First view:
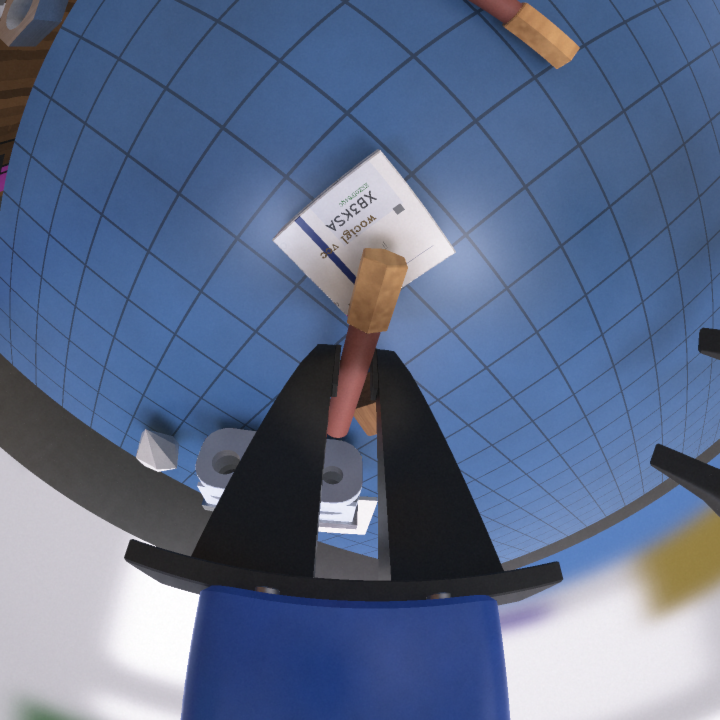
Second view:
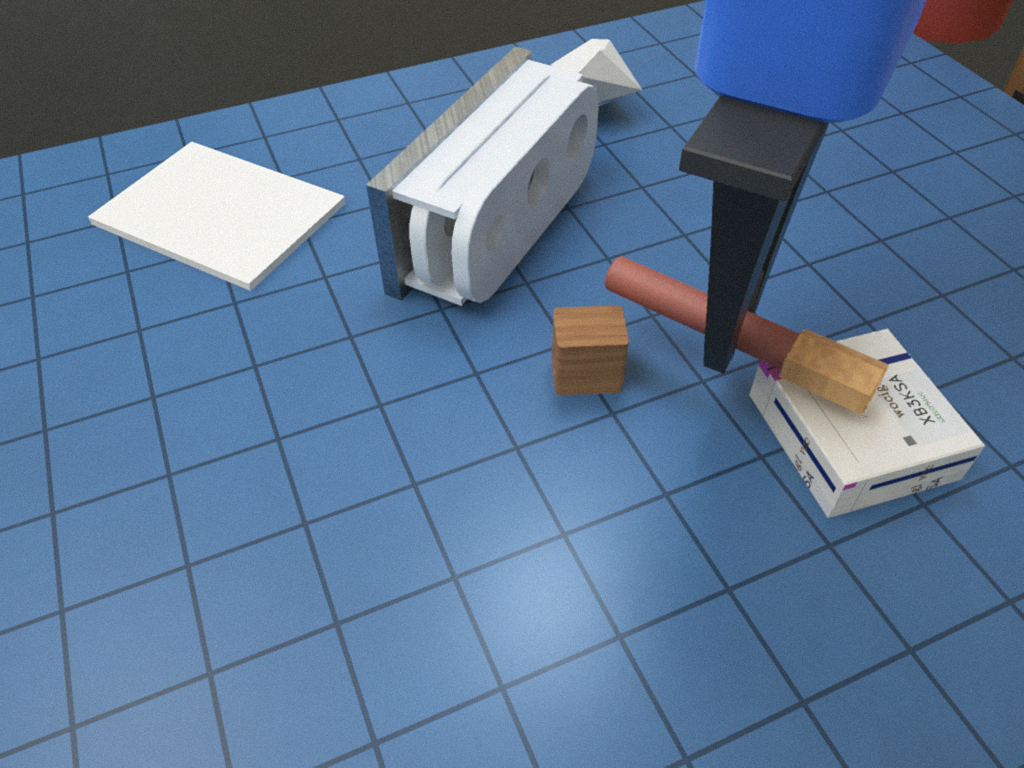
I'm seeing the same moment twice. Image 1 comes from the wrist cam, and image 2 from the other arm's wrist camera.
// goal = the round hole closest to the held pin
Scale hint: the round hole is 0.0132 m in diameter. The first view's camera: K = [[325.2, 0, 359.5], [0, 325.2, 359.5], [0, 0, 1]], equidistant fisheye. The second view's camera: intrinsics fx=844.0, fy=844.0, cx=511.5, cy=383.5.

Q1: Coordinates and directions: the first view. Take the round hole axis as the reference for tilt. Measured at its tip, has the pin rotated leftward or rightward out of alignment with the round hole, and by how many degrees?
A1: Leftward, 6.7°
